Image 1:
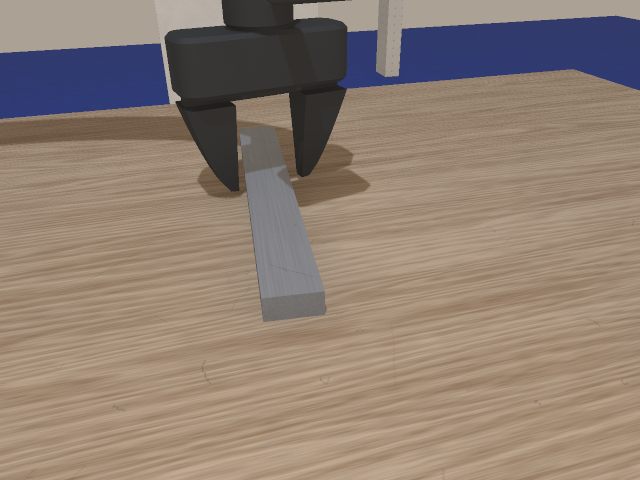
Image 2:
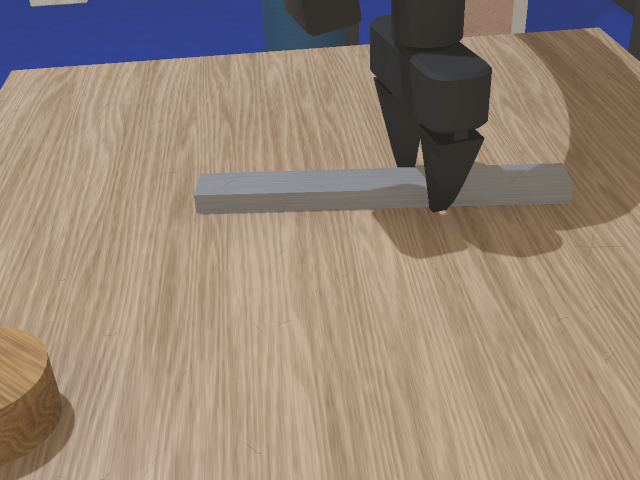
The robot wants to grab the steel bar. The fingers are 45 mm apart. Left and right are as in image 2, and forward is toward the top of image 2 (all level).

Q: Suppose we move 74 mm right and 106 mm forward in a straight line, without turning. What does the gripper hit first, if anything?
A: The steel bar
